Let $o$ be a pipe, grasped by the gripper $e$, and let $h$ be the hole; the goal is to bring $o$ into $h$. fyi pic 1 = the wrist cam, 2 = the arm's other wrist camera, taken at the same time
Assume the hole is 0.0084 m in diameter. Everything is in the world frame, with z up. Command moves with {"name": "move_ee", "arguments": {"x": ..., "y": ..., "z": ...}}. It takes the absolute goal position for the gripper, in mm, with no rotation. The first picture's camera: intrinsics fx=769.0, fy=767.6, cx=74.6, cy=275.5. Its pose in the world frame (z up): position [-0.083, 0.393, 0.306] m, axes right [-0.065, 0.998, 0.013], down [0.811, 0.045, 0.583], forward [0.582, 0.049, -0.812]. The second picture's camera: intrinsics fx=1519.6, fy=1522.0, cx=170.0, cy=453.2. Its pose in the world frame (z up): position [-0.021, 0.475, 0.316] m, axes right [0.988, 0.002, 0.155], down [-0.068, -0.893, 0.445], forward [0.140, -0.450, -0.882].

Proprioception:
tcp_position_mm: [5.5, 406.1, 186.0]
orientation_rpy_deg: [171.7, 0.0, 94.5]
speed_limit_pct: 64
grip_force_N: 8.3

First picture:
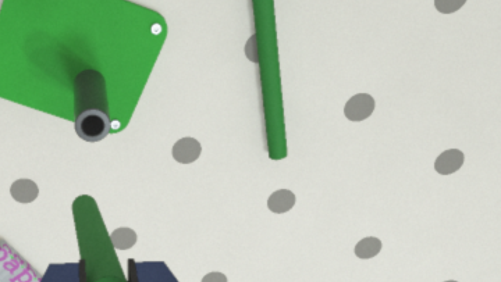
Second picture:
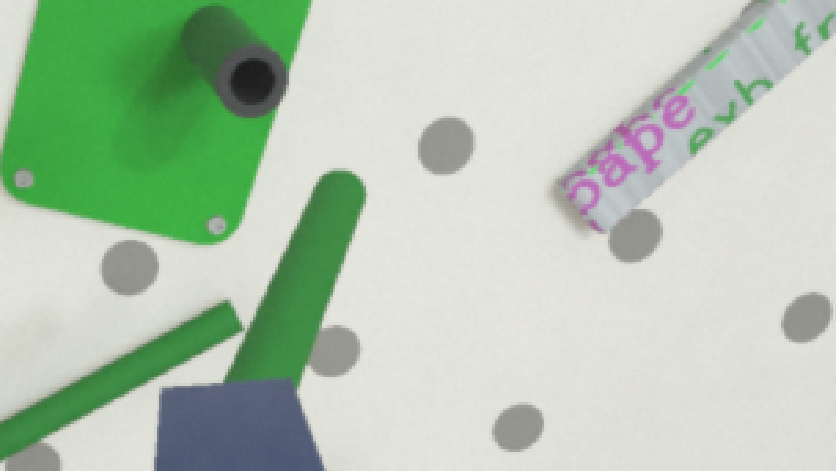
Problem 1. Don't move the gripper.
{"name": "move_ee", "arguments": {"x": 5.5, "y": 406.1, "z": 186.0}}

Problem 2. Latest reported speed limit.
64%

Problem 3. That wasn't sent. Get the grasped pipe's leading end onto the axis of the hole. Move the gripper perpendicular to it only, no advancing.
{"name": "move_ee", "arguments": {"x": 3.5, "y": 410.3, "z": 186.0}}
